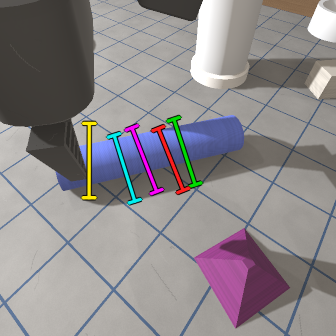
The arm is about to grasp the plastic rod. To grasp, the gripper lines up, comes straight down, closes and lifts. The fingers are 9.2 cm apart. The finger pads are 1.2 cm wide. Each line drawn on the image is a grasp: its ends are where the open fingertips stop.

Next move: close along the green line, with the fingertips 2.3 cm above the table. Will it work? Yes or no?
Yes
